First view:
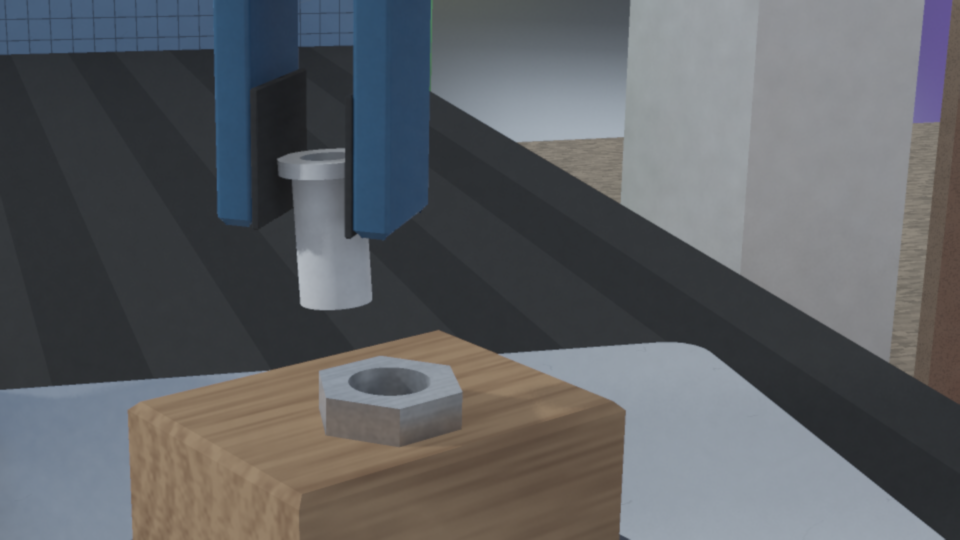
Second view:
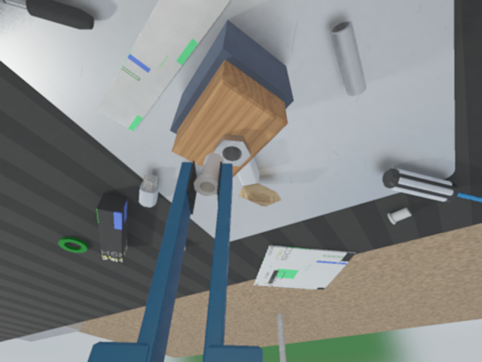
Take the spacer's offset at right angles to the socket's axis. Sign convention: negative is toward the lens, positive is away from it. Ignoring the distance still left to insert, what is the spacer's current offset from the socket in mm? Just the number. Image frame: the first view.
6.0
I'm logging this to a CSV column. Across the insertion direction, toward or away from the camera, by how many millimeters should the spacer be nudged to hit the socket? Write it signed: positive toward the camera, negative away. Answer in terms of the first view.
6.0
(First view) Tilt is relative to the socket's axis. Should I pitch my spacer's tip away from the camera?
Yes.
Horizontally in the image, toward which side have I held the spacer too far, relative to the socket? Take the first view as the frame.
The left.
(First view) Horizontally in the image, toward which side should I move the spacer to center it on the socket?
The right.
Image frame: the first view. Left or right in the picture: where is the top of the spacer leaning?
Left
